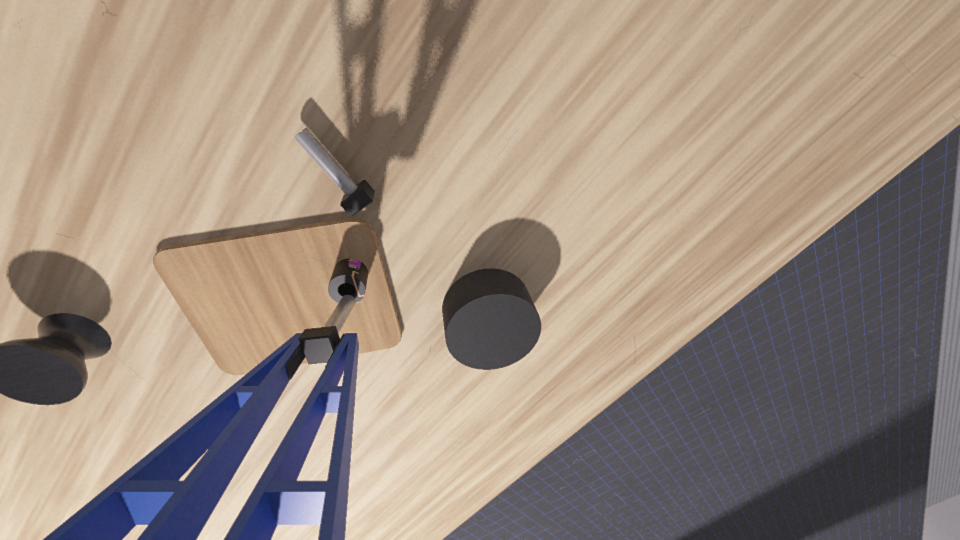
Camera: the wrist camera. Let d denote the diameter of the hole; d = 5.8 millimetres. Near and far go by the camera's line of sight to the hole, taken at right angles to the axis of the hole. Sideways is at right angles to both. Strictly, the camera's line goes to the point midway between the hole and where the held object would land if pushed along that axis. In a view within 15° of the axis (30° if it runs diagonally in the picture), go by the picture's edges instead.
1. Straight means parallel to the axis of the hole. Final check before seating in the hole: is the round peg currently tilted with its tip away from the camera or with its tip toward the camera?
It is tilted with its tip 2° away from the camera.
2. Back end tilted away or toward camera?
toward
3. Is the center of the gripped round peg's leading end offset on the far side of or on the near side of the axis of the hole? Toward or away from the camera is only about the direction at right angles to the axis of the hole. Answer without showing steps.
Far side
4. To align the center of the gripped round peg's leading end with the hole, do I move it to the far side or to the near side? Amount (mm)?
3 mm to the near side
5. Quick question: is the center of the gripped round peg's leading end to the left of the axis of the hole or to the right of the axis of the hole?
Right
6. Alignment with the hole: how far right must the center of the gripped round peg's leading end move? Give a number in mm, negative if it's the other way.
-1
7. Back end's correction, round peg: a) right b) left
a
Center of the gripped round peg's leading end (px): (348, 301)
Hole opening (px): (346, 290)
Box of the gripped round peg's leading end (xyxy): [341, 294, 355, 307]
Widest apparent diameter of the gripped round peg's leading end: 15 px
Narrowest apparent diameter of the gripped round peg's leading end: 12 px
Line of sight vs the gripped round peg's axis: 35 deg
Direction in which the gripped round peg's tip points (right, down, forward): [0.00, -0.44, 0.90]
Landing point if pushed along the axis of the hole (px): (349, 298)
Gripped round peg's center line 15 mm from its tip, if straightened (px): (342, 328)
